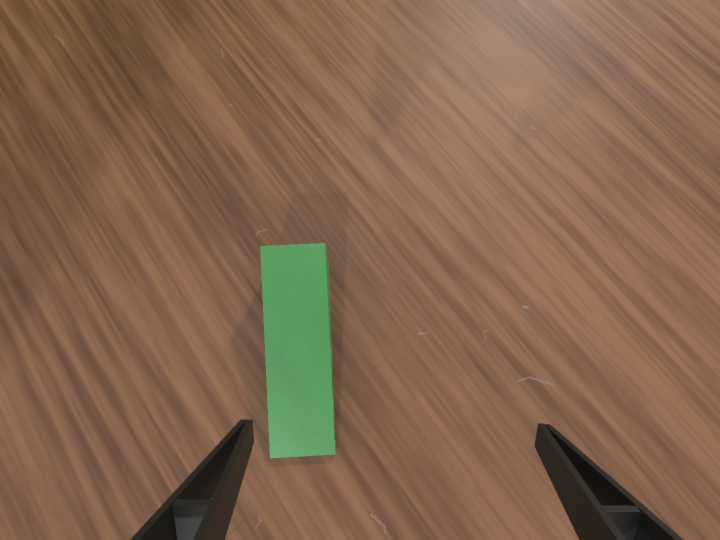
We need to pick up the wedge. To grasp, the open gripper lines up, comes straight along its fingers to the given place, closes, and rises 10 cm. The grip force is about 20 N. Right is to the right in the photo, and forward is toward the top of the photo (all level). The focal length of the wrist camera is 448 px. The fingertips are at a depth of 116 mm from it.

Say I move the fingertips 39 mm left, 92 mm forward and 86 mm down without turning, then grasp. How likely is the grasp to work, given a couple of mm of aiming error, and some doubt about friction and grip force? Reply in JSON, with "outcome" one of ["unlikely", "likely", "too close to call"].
{"outcome": "too close to call"}

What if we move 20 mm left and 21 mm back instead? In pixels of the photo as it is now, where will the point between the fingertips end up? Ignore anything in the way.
(314, 523)

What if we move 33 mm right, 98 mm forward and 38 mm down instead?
(463, 171)

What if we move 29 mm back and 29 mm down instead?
(389, 529)

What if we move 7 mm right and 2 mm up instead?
(423, 433)

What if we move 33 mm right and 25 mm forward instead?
(512, 337)

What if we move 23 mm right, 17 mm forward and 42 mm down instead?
(447, 377)

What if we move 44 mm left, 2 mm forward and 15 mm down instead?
(239, 421)

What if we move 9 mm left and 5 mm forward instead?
(359, 412)
